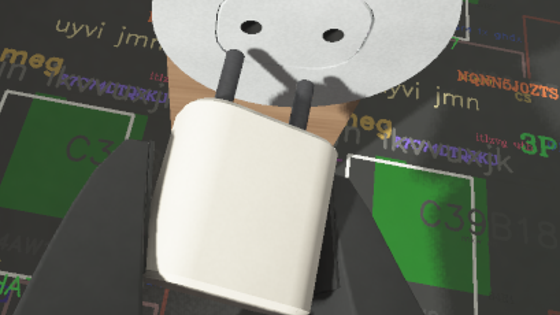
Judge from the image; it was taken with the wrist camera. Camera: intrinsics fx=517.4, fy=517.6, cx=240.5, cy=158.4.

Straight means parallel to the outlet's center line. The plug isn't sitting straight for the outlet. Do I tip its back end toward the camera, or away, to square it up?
Toward

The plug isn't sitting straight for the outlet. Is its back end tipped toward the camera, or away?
Away

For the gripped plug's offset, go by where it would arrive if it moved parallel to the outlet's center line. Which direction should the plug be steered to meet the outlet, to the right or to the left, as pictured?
It should be steered to the right.

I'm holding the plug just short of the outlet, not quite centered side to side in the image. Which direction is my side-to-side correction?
Rightward.

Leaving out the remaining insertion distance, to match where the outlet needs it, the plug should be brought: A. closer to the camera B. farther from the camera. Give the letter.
A

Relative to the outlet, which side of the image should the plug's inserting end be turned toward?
Left

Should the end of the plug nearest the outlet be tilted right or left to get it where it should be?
left

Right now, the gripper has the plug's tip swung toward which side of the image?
Right

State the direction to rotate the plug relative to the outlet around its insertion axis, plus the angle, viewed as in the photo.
counterclockwise, 18.5°

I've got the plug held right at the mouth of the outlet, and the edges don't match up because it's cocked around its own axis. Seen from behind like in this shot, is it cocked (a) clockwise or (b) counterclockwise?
a

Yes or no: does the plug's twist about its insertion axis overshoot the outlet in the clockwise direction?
Yes
